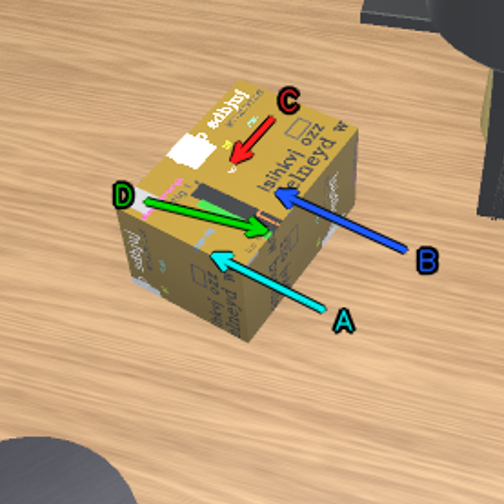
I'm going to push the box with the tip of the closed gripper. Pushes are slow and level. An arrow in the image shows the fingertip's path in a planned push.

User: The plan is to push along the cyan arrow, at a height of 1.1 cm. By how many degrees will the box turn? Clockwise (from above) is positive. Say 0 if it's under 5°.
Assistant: 34
